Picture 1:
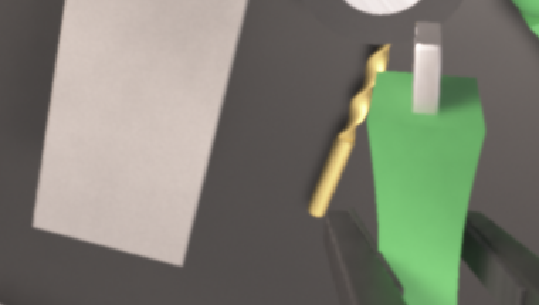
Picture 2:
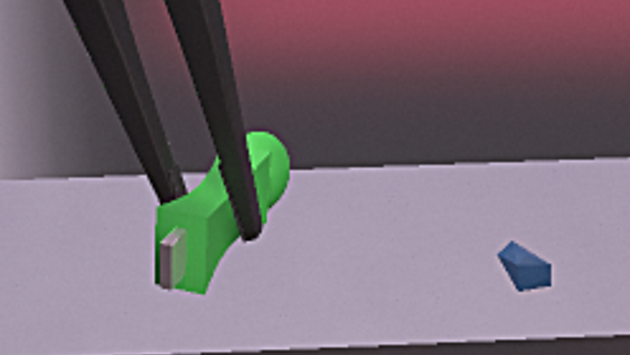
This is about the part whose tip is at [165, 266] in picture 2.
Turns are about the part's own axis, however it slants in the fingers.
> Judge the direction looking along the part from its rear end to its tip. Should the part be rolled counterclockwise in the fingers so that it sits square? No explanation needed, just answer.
no
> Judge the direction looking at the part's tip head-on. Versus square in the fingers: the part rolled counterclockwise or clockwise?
clockwise
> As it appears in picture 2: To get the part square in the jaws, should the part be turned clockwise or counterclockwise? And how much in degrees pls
21° counterclockwise
